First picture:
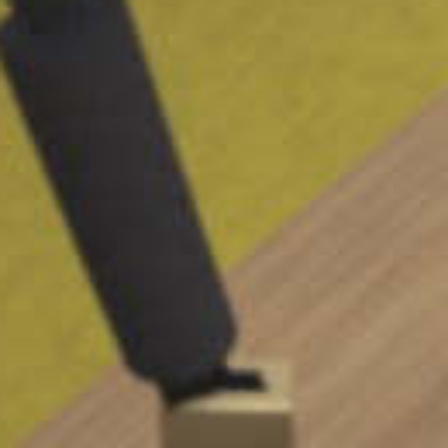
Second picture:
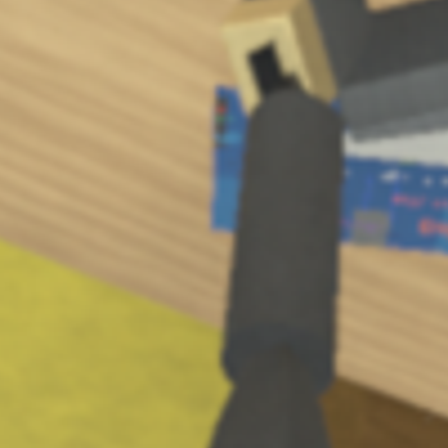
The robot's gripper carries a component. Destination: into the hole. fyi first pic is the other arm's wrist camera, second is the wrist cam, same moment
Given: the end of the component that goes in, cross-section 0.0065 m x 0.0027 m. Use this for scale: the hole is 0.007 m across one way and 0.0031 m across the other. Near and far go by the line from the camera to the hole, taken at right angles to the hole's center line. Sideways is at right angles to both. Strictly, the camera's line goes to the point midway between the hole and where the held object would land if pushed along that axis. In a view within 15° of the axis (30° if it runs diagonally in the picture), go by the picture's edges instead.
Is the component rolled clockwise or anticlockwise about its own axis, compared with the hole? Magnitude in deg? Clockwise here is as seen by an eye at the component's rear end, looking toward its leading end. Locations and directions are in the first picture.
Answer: anticlockwise, 15°

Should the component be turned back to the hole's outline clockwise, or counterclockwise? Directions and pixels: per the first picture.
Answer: clockwise

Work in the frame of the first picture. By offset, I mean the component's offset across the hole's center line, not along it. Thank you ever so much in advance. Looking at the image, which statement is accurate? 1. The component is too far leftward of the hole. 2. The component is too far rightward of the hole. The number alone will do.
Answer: 1

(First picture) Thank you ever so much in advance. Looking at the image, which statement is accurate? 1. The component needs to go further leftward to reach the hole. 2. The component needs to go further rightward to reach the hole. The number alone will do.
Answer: 2

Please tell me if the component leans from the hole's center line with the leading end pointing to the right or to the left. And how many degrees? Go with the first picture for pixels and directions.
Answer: right, 13°

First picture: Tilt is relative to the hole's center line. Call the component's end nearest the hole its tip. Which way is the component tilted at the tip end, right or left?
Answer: Right

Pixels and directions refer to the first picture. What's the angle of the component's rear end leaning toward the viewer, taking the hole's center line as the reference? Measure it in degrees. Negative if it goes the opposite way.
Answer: 9

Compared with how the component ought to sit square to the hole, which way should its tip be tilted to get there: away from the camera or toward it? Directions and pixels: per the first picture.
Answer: Toward it

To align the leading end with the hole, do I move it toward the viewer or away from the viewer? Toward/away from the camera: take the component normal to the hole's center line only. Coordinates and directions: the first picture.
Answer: away

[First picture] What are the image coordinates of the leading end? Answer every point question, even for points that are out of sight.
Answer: x=198, y=389

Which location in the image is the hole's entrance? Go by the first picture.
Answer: x=227, y=380

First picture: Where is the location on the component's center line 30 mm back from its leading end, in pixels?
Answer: x=93, y=114

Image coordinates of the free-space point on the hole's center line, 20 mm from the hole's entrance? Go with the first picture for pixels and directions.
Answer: x=221, y=182

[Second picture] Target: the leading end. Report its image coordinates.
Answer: x=298, y=96

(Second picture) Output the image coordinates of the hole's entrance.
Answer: x=268, y=75

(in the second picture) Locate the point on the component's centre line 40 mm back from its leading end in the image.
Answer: x=277, y=377

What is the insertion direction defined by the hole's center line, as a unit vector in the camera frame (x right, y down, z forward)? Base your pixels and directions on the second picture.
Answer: [0.25, -0.40, 0.88]

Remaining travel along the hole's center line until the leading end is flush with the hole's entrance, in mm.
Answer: 1.1 mm

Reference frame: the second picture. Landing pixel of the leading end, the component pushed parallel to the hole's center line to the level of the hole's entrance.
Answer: x=301, y=91

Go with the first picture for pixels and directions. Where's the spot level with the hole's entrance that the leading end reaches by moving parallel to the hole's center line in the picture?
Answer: x=199, y=399
